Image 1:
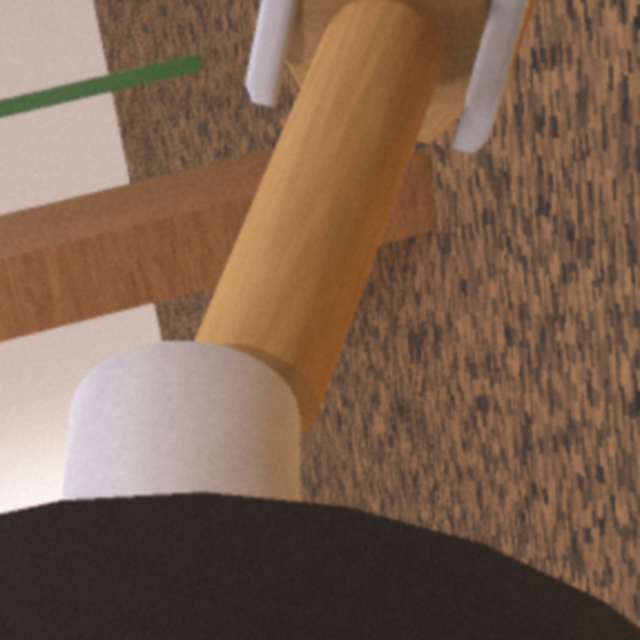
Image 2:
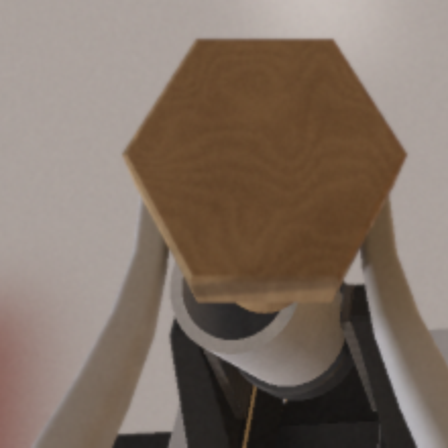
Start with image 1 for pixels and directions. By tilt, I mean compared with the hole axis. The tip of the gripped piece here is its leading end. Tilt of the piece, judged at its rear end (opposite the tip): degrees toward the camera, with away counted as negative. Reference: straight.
4°
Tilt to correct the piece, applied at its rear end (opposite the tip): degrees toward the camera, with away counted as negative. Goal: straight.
-4°
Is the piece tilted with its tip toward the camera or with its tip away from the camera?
It's tilted 4° with its tip away from the camera.
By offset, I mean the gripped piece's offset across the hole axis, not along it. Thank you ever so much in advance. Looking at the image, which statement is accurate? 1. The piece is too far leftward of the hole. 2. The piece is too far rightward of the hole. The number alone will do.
2
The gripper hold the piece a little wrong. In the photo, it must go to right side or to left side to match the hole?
Left side
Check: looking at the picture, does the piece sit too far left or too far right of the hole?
Too far right
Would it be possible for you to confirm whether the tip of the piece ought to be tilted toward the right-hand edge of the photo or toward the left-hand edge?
It ought to be tilted toward the right-hand edge.
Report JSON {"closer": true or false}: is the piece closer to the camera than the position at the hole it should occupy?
{"closer": false}
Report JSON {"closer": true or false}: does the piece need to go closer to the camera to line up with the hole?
{"closer": true}
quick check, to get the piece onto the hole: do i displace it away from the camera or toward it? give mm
toward the camera, 1.3 mm
